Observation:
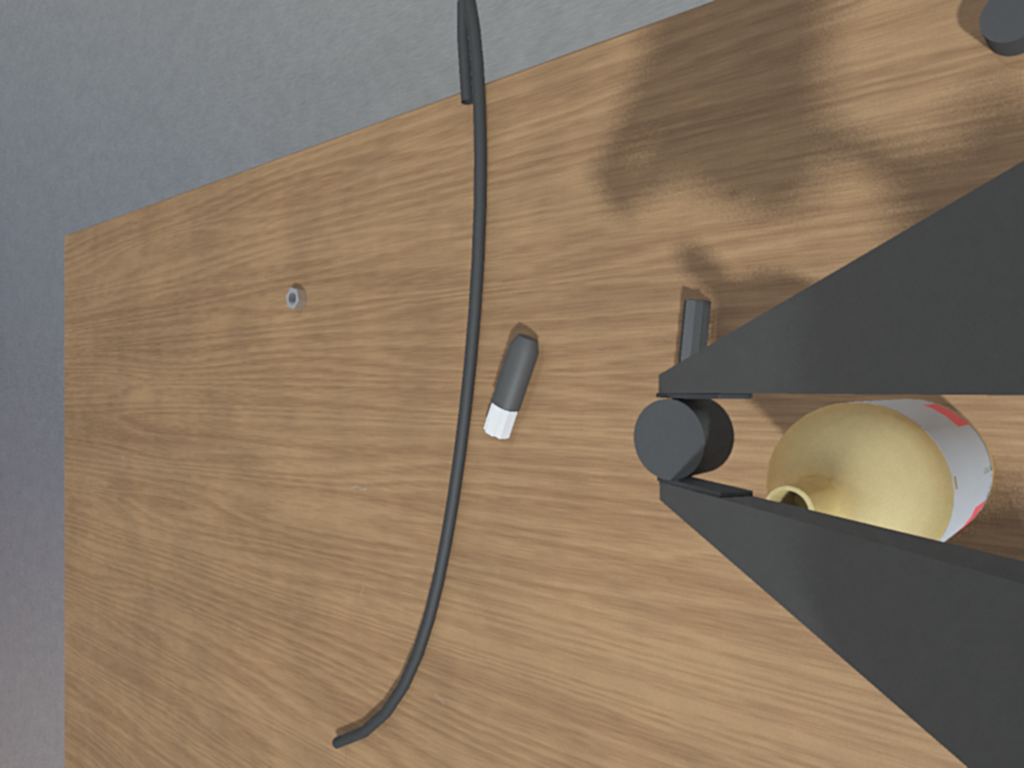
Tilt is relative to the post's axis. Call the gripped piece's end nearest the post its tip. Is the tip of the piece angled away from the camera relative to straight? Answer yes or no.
no

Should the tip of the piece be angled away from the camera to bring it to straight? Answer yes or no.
yes

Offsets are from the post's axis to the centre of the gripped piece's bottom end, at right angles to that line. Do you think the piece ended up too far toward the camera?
No

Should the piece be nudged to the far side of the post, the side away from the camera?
No

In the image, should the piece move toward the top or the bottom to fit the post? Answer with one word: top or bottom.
bottom
